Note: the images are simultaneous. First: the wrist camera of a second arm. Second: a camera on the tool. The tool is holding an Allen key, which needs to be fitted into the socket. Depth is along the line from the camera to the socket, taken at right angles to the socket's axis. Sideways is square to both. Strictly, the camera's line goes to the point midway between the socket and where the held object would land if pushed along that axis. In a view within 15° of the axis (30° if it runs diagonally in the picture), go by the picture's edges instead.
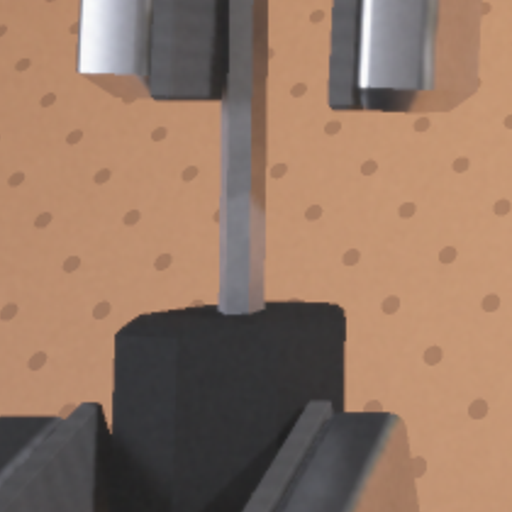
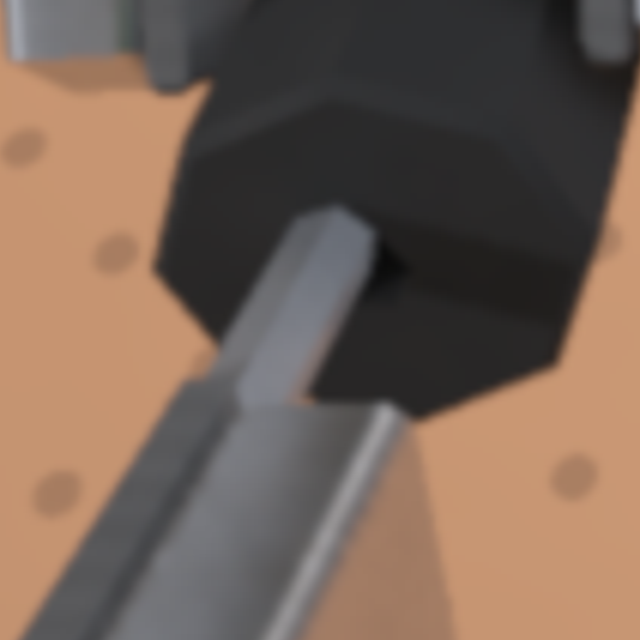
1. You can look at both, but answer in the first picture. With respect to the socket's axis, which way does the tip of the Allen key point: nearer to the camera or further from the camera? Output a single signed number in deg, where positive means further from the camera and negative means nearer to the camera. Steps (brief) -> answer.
If it were straight, the Allen key would be seen about 83° from end-on
It's seen about 77° from end-on
Its rear end leans 83 - 77 = 6° nearer to the camera, so its tip points further from the camera
Answer: +6

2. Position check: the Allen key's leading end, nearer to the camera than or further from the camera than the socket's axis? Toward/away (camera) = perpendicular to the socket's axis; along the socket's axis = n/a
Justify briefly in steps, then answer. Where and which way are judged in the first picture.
The first picture: tip at (241, 312), socket at (243, 312)
The second picture: tip at (334, 240), socket at (365, 272)
Let g be the gap along the axis, d the offset away from the first picture's camera, and s the offset to the right in the first picture
s ≈ -0.2 mm
In the first picture it looks 0.1 mm out along the axis: 0.99 g + 0.11 d = 0.1
In the second picture it looks -1.7 mm across the axis (right is positive): 0.8 d - 0.61 s = -1.7
Solving: g = 0.4 mm, d = -2.3 mm
Answer: nearer

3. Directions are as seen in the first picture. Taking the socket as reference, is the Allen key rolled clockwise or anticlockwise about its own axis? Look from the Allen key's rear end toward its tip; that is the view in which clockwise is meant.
anticlockwise

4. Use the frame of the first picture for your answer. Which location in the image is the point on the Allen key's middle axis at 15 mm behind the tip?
(243, 145)

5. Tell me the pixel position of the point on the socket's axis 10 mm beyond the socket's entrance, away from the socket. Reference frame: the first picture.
(246, 203)

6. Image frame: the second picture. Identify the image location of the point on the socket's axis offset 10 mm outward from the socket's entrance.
(302, 440)

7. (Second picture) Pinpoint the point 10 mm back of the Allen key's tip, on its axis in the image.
(253, 388)

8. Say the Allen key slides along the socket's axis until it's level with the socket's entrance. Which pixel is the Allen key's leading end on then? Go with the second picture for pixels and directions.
(336, 236)

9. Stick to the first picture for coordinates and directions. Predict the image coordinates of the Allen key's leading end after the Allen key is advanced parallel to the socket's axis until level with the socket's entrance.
(241, 315)
